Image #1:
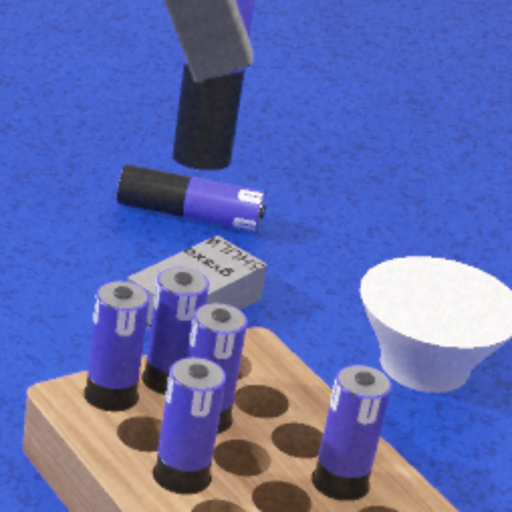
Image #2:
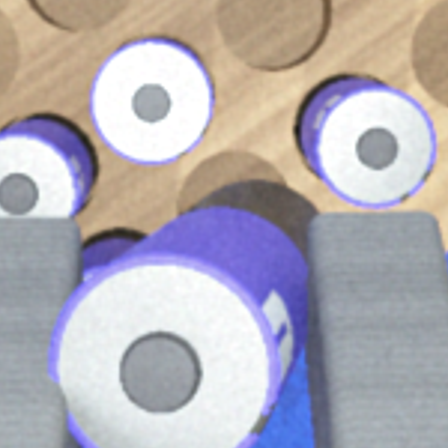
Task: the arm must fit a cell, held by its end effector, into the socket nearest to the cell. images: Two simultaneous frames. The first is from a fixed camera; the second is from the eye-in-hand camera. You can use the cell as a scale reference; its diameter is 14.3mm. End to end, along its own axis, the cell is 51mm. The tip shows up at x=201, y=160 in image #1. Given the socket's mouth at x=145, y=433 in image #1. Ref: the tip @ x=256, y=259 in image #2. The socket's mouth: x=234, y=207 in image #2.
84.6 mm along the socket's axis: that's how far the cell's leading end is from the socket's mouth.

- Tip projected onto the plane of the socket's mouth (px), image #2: x=233, y=175
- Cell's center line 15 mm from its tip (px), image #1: x=209, y=100
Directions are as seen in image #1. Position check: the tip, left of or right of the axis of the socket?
Right
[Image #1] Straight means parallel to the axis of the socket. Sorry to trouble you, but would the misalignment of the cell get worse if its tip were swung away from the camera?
No
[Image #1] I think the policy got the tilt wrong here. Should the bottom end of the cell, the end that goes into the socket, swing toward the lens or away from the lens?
away
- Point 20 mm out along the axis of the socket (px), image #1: x=153, y=374
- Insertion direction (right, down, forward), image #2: [-0.01, -0.19, 0.98]
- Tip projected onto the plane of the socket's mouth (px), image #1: x=161, y=435
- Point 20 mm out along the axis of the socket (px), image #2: x=238, y=224
